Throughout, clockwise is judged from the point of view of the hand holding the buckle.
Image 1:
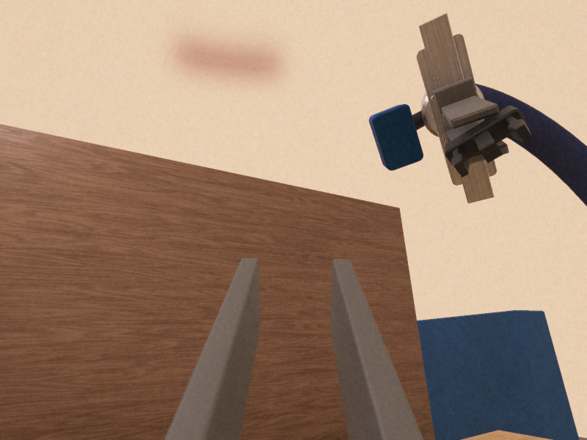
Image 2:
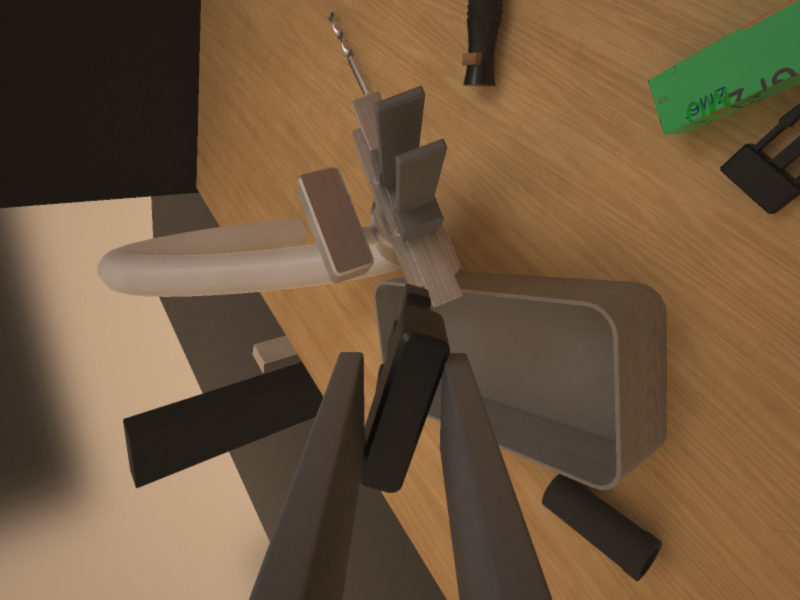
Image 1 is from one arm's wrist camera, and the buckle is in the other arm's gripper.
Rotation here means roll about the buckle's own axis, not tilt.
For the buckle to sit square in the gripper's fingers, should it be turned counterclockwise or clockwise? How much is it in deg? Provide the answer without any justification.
16° counterclockwise
